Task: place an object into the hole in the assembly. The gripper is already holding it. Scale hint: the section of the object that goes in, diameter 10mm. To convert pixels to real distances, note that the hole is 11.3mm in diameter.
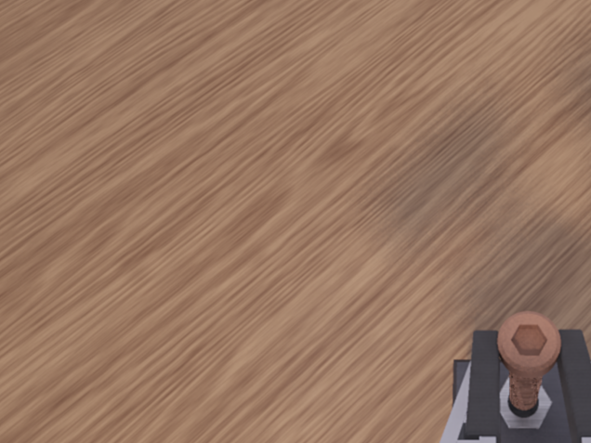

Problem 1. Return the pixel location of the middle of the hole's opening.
(523, 401)
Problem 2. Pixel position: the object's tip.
(523, 395)
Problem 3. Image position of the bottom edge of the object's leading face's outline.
(524, 410)
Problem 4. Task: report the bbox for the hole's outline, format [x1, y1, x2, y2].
[507, 386, 538, 417]
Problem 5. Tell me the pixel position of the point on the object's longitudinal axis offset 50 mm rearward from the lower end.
(527, 357)
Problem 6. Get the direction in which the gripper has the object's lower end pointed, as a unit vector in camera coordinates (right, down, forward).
[0.10, 0.46, 0.88]
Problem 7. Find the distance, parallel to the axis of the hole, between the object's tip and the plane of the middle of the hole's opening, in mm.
Hard to tell from nearly end-on: roughly 5 to 29 mm. A look from the side would help.
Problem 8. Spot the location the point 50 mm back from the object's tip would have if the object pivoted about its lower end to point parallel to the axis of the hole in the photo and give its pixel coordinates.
(527, 357)
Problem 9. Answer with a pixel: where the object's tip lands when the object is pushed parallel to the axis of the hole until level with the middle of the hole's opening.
(523, 402)
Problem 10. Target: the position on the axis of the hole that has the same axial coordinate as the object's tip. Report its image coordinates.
(523, 395)
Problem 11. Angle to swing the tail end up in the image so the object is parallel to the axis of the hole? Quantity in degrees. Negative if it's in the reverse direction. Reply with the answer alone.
0
